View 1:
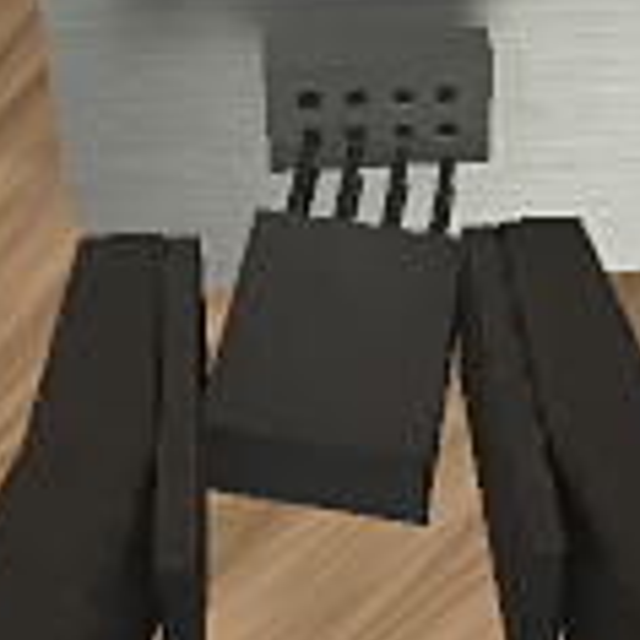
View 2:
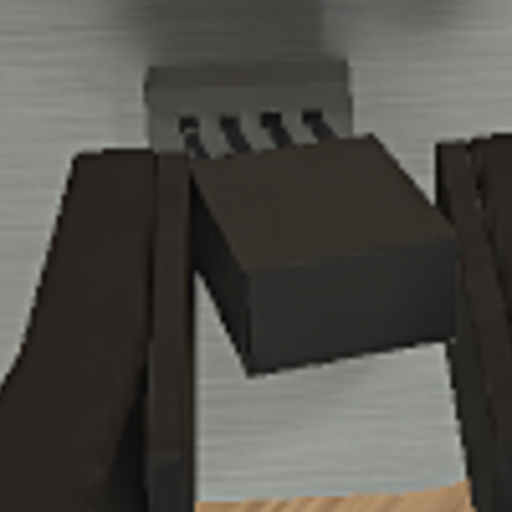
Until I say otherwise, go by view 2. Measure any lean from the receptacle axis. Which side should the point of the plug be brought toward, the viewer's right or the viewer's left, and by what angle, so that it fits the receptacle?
The viewer's right, 14°

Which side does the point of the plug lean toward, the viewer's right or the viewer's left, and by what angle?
The viewer's left, 14°

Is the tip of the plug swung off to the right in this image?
No.

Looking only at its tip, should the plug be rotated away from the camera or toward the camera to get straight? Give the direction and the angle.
Toward the camera, 7°

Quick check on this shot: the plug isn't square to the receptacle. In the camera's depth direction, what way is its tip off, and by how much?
Away from the camera, 7°

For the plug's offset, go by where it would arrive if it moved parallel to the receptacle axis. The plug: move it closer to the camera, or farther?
Farther

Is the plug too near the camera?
Yes

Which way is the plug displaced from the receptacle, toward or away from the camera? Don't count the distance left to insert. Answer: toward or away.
toward
